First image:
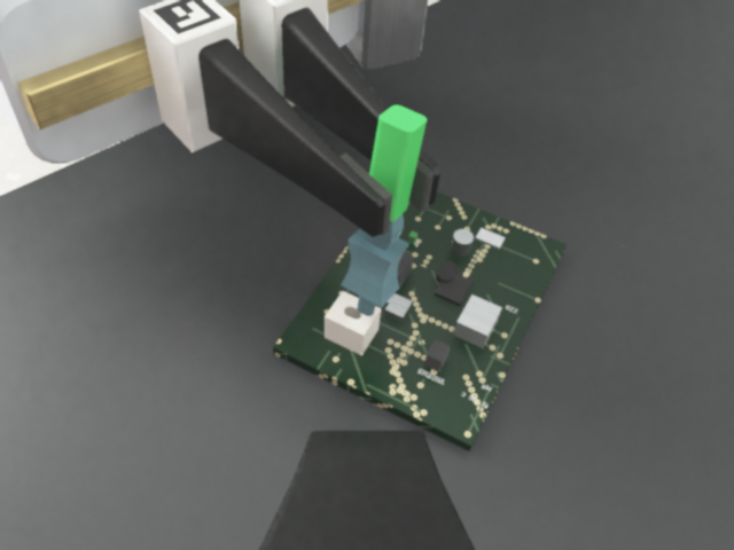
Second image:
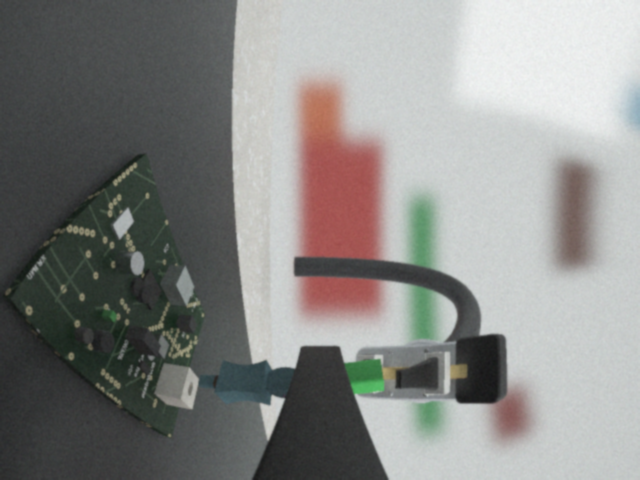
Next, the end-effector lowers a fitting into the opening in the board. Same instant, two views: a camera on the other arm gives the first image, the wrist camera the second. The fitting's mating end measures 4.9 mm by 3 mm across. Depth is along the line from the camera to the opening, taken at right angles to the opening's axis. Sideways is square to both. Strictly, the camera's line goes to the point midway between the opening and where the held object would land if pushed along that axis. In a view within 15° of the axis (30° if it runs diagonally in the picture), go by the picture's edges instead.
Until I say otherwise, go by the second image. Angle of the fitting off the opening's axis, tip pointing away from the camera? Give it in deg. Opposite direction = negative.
8.9
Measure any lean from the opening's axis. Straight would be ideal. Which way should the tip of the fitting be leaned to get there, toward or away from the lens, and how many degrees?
Toward the lens, 8.9°
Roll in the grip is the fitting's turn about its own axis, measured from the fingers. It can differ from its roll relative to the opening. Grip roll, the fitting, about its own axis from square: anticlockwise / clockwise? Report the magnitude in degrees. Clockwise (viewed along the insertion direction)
18.6° anticlockwise
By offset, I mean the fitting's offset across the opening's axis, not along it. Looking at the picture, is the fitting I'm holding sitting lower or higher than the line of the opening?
higher
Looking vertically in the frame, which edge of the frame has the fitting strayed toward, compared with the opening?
The top edge
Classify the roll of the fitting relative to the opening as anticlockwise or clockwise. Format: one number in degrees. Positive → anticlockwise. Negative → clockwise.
-4.9
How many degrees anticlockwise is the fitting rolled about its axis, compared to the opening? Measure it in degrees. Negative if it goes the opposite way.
-4.9
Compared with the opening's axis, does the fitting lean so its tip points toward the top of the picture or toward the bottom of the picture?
Down
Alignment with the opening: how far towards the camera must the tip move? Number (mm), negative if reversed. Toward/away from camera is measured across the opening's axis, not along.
1
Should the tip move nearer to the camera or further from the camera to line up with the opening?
Nearer
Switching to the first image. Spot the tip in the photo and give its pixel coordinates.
(365, 310)
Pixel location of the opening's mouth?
(353, 312)
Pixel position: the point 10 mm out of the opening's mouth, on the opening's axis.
(354, 290)
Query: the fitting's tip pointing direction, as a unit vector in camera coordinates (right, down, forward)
[-0.14, 0.72, 0.68]
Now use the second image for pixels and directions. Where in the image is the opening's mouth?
(190, 388)
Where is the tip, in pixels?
(200, 381)
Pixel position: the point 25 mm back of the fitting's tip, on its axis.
(269, 383)
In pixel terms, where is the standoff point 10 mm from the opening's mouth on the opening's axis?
(217, 392)
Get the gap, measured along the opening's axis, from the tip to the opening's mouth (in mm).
3
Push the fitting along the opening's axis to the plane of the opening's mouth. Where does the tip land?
(192, 379)
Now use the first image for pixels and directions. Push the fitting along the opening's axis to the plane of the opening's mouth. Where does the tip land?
(364, 317)
